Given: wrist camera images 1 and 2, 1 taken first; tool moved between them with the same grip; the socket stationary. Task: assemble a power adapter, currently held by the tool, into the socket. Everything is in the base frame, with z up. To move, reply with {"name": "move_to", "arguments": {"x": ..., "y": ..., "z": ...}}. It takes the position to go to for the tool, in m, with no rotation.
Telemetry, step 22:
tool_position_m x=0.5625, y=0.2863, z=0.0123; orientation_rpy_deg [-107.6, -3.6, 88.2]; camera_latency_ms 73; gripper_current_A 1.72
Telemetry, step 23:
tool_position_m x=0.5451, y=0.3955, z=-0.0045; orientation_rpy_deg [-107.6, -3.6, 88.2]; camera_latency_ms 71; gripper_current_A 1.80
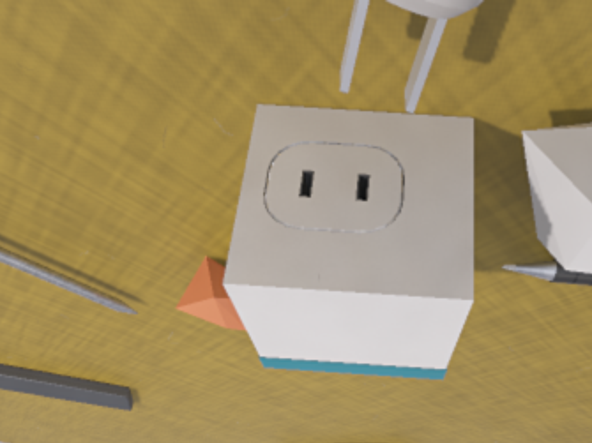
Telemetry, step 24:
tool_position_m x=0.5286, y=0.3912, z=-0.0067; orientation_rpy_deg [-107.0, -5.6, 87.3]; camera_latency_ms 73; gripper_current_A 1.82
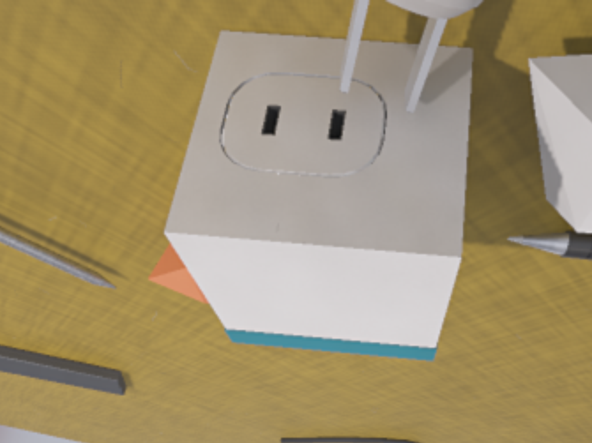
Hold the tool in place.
{"name": "move_to", "arguments": {"x": 0.5286, "y": 0.3912, "z": -0.0067}}
